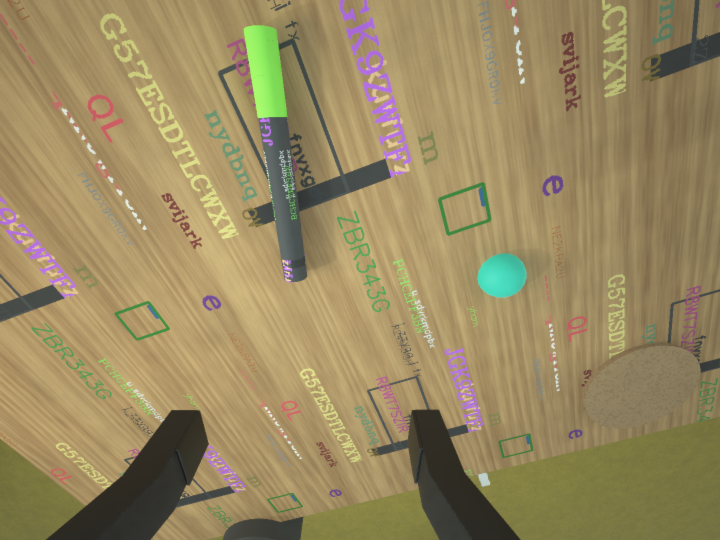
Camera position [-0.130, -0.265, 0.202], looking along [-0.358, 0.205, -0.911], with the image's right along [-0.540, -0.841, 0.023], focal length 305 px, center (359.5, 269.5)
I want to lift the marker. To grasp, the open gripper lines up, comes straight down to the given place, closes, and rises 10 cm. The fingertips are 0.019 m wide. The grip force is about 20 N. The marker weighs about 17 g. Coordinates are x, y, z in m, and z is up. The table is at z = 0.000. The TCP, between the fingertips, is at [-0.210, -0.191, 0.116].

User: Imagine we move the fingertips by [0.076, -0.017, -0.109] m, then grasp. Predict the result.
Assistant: It's held firmly, and lifts cleanly.
